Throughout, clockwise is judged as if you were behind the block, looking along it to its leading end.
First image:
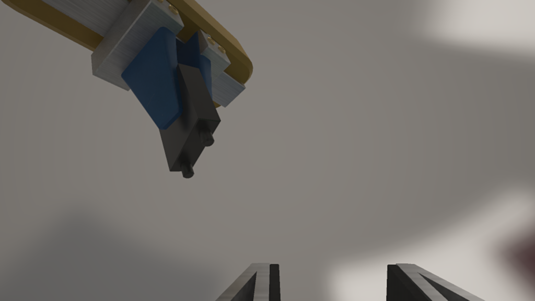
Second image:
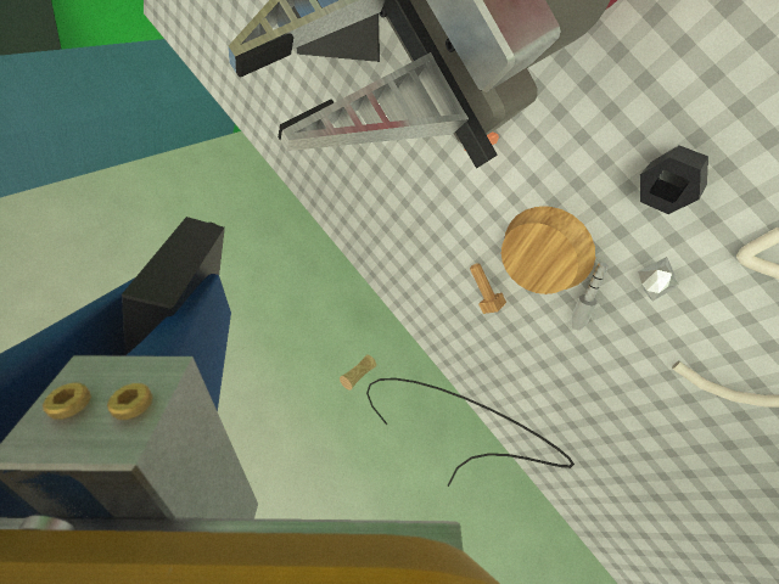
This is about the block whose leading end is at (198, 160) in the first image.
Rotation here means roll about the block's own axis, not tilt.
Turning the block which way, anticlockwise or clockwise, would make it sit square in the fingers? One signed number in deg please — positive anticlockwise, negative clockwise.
19

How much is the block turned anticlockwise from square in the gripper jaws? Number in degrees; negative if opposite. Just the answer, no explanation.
-19
